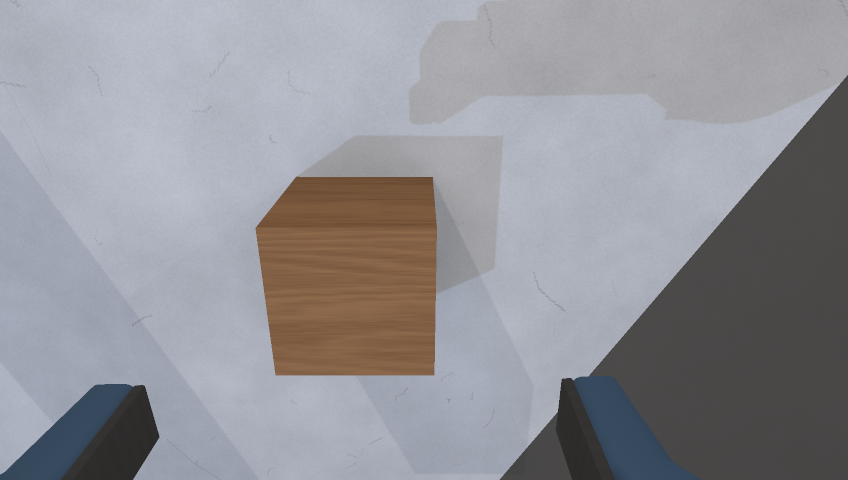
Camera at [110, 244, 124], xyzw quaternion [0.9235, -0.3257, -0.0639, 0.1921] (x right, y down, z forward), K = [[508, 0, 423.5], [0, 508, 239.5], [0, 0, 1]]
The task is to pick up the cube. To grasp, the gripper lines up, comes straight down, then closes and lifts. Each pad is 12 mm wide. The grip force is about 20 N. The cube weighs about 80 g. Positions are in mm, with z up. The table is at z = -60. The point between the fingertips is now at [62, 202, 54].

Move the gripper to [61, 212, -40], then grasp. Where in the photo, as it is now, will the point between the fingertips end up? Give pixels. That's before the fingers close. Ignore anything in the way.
[367, 197]

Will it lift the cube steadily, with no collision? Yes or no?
Yes

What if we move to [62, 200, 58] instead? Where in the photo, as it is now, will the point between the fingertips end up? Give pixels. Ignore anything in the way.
[360, 432]

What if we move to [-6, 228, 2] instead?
[138, 342]
